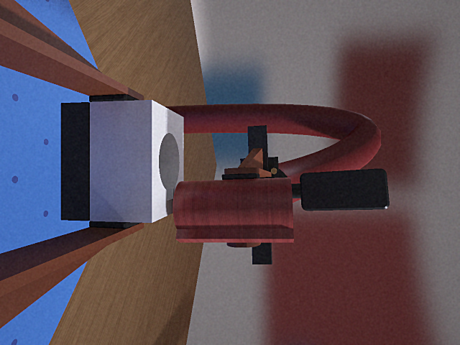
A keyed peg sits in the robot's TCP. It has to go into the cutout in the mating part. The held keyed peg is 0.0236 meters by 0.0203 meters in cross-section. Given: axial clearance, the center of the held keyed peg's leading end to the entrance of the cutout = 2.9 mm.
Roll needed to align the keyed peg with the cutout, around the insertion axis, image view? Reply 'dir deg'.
ccw 28
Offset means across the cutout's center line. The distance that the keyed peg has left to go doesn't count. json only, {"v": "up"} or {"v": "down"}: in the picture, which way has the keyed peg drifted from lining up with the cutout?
{"v": "down"}
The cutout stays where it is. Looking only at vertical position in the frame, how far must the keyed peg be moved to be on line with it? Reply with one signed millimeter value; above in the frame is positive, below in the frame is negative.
+17.3 mm
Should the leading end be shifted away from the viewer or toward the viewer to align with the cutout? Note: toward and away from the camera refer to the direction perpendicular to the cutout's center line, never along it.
toward
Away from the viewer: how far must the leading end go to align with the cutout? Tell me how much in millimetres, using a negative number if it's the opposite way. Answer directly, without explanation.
-6.6
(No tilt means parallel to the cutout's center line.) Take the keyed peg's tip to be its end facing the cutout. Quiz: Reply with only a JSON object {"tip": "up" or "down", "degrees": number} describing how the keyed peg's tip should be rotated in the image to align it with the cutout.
{"tip": "up", "degrees": 2}
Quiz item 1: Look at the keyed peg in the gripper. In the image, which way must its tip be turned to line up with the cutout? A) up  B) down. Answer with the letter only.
A
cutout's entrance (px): (170, 162)
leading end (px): (182, 206)
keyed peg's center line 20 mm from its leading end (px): (231, 205)
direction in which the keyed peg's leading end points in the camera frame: [-0.99, 0.04, 0.15]
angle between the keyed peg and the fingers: 90 degrees
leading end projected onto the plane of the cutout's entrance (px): (174, 206)
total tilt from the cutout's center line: 3 degrees
